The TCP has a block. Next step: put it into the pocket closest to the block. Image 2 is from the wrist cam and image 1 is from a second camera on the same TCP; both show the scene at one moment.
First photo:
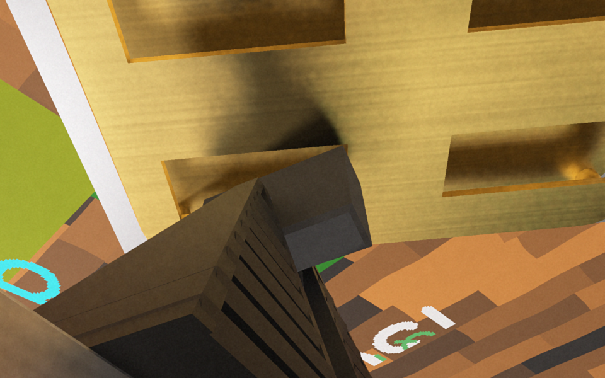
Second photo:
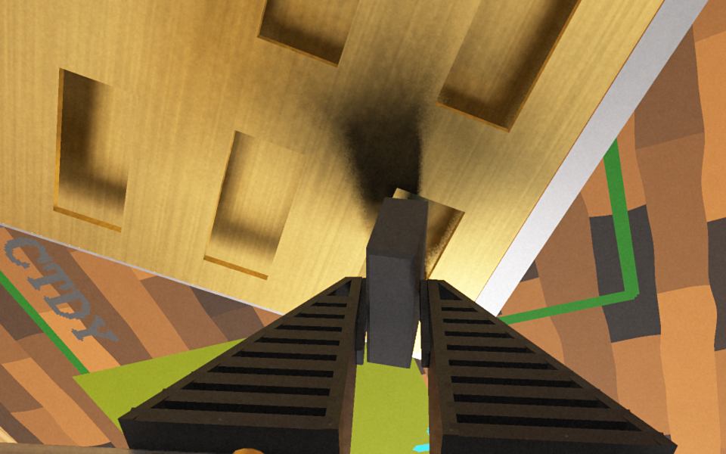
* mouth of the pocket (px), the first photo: (259, 184)
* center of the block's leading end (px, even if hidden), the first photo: (281, 189)
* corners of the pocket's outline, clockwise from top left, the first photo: (160, 160), (347, 144), (348, 205), (180, 220)
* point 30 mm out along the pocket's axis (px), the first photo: (255, 309)
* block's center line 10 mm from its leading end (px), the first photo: (279, 220)
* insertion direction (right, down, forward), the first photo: [-0.05, -0.63, 0.77]
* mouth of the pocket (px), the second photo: (400, 262)
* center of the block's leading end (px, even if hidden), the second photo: (404, 254)
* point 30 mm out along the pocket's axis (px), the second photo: (395, 359)
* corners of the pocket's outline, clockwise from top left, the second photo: (396, 187), (465, 212), (403, 325), (343, 305)
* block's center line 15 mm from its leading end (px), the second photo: (393, 297)
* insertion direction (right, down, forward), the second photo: [0.08, -0.54, 0.84]
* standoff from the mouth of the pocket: 3 mm
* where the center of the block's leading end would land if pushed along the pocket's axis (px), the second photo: (405, 246)
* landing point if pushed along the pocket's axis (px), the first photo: (281, 179)

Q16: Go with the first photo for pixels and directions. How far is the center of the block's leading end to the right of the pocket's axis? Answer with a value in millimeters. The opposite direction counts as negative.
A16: +4

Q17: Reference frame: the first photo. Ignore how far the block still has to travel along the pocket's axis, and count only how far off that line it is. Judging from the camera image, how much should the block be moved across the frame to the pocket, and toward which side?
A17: 4 mm toward the left

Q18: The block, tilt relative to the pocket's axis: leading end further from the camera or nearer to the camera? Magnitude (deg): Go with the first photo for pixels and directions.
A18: 7 deg further

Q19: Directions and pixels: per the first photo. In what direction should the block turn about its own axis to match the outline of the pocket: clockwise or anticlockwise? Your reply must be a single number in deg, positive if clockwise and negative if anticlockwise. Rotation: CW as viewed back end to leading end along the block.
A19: +20

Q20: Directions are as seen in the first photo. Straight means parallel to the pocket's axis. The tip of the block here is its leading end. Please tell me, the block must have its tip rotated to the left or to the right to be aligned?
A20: To the left.

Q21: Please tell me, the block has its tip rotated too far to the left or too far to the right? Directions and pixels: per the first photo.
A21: Too far to the right.

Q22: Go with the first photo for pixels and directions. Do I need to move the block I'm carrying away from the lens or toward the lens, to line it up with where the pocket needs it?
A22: I need to move it away from the lens.

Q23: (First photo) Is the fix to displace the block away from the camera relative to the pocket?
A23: Yes
